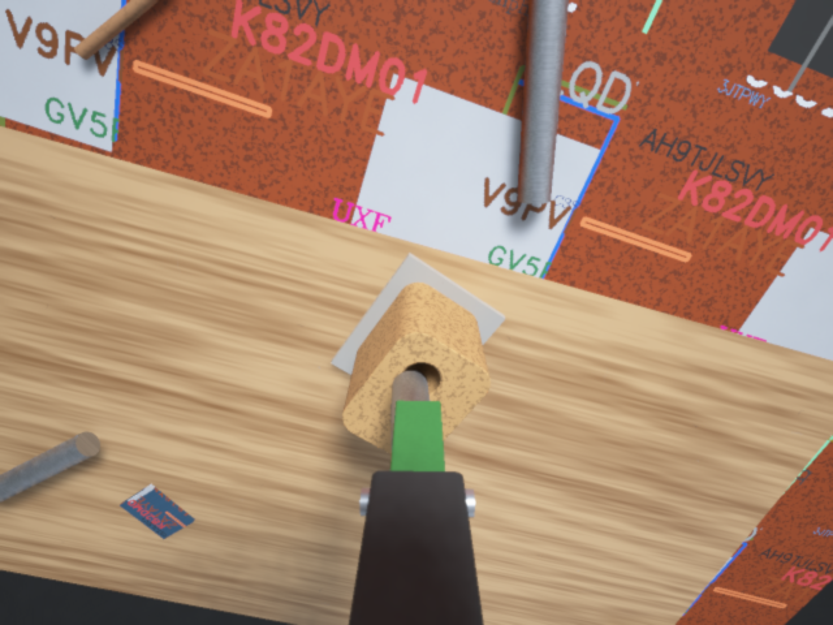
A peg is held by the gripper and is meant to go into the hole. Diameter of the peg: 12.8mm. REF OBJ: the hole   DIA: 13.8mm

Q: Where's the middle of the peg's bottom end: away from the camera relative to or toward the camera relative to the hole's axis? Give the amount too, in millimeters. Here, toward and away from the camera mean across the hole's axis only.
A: Away, 1.6 mm

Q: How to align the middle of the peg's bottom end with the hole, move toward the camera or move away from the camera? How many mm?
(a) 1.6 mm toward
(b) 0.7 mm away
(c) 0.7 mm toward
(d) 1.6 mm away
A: a

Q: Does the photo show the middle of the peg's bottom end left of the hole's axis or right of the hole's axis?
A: Left

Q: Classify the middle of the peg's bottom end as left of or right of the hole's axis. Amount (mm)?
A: Left, 4.0 mm

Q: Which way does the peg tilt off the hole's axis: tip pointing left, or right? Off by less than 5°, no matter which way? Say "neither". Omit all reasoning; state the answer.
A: neither

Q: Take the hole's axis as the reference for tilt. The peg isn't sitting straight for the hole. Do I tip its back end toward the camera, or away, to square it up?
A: Away

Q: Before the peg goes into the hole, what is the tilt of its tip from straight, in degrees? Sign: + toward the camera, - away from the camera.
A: -8.2°

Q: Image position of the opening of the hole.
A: (421, 380)

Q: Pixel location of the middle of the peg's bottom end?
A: (409, 387)

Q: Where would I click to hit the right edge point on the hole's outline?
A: (440, 380)

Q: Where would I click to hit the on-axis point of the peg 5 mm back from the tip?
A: (410, 393)

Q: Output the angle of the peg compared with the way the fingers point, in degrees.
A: 8.5°

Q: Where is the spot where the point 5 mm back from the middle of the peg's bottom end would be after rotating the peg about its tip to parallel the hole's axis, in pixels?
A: (409, 395)

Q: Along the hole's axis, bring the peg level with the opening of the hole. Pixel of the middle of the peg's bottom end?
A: (410, 383)

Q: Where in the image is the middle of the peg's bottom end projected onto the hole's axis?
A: (421, 383)

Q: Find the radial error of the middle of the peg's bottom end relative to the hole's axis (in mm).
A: 4.3 mm
